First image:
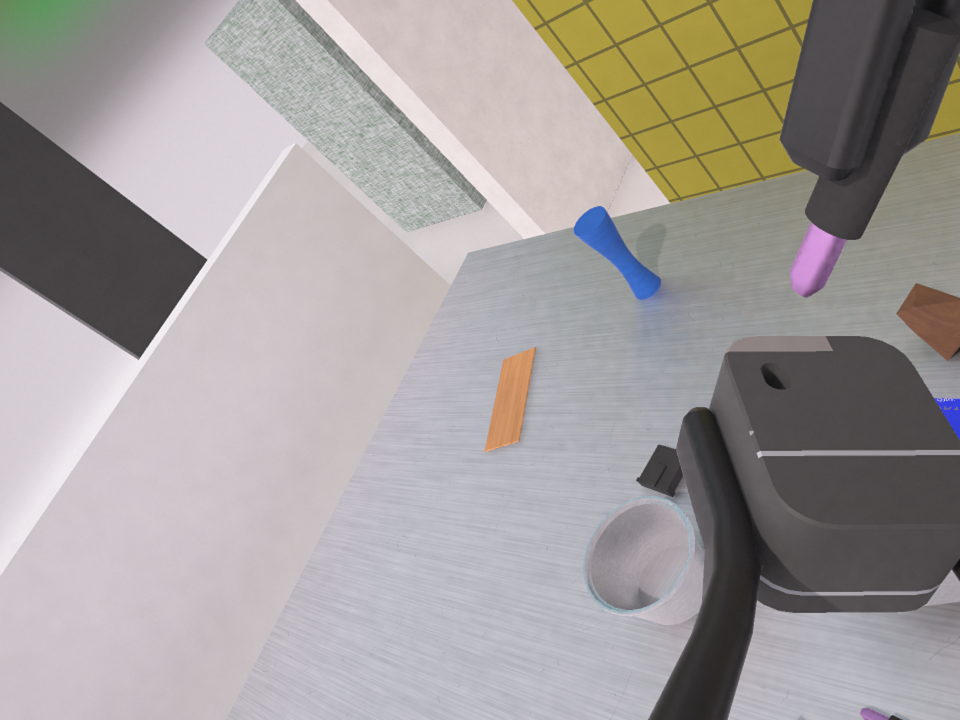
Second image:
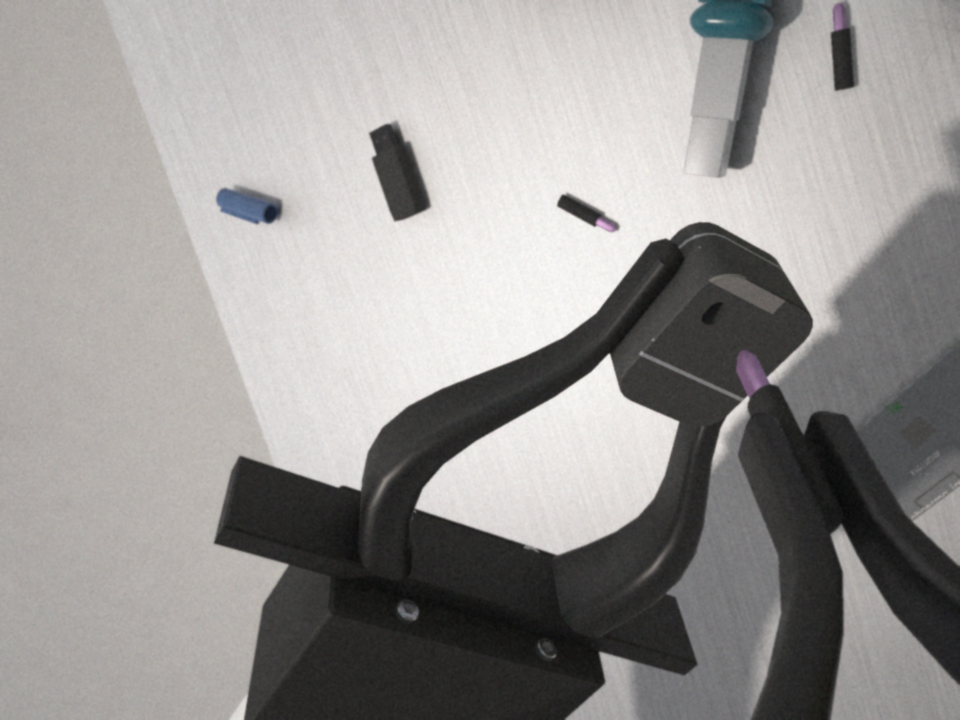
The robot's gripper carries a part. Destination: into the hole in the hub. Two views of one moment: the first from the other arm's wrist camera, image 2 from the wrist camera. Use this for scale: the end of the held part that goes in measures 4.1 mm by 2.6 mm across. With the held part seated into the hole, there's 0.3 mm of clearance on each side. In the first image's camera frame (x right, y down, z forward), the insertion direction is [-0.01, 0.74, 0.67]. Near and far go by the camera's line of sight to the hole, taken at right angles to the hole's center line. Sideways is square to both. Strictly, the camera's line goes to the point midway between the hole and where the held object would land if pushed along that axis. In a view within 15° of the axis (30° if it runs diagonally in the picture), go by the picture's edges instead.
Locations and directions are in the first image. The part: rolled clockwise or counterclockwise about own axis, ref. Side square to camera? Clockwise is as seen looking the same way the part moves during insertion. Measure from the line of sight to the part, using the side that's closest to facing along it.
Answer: Clockwise

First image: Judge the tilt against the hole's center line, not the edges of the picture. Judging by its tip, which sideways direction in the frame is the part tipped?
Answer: Left

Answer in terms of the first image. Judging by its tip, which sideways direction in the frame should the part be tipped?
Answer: Right

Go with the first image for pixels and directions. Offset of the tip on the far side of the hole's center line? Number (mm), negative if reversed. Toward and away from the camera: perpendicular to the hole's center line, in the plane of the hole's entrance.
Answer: 1.1

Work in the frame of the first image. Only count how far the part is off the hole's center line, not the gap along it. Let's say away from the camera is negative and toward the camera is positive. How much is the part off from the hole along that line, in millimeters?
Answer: -1.1 mm

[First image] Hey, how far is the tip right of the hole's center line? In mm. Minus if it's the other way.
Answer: -0.5

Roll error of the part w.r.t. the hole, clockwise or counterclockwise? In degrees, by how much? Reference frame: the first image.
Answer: 30.2 deg counterclockwise

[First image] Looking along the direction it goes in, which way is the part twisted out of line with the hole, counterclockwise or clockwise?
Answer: It's twisted 30.2° counterclockwise out of line.
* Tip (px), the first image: (801, 290)
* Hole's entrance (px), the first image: (776, 375)
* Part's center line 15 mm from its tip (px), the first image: (857, 170)
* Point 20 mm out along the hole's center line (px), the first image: (827, 232)
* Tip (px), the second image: (742, 355)
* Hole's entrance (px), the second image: (714, 313)
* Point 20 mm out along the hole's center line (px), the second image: (754, 399)
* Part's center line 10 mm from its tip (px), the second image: (766, 405)
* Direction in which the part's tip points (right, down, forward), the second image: [-0.09, -0.69, 0.72]
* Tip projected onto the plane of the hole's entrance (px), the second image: (720, 308)
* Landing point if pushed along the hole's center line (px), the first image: (773, 368)
